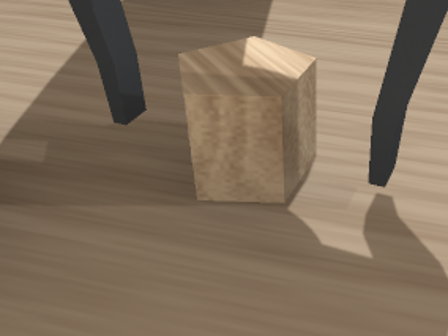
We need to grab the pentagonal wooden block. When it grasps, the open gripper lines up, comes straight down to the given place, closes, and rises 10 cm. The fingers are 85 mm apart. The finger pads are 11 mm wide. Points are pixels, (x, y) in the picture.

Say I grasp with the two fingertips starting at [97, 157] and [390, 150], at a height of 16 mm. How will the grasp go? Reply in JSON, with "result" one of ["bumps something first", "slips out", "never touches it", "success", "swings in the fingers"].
{"result": "success"}
